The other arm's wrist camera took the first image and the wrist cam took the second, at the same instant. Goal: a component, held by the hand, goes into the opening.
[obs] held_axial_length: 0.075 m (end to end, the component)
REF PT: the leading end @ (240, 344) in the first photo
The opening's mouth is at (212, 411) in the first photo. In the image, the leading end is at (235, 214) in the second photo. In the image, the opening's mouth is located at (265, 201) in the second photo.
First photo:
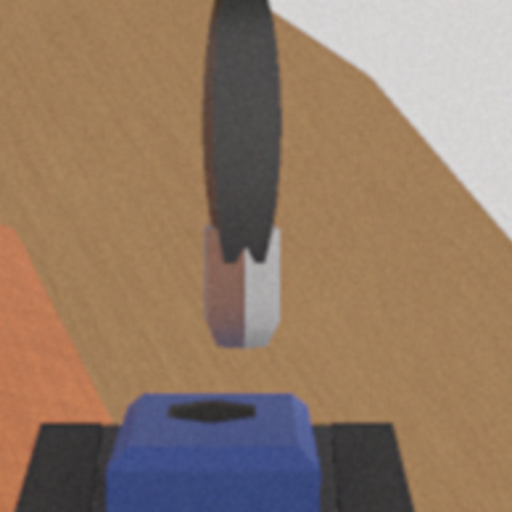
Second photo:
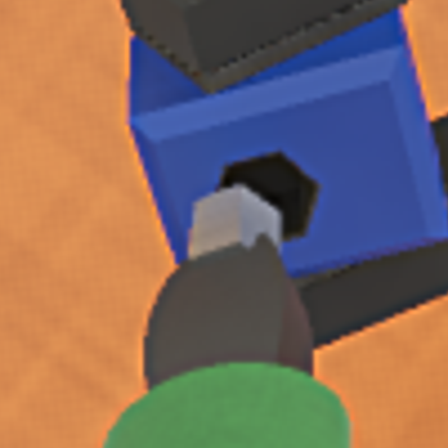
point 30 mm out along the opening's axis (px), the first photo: (210, 81)
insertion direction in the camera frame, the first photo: [0.00, 0.97, 0.23]
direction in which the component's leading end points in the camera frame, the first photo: [0.00, 0.98, 0.19]
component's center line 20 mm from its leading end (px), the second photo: (229, 351)
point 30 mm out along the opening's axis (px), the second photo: (274, 403)
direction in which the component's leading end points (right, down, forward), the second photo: [0.04, -0.62, 0.79]
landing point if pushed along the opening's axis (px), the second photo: (234, 178)
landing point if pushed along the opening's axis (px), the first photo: (240, 406)
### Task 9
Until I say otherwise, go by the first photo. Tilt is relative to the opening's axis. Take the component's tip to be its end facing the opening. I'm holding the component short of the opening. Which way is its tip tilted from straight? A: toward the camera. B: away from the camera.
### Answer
A
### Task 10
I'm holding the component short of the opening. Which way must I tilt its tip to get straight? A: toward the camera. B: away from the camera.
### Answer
B
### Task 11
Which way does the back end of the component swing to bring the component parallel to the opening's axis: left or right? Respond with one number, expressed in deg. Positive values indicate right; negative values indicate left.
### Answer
0
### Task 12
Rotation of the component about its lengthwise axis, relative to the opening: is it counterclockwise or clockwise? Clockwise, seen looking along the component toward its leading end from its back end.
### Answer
counterclockwise
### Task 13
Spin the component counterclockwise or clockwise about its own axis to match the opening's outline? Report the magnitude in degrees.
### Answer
7° clockwise
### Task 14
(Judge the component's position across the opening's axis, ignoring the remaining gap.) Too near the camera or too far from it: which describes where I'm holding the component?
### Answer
Too far from it.
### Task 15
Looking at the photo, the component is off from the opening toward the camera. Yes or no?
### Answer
No
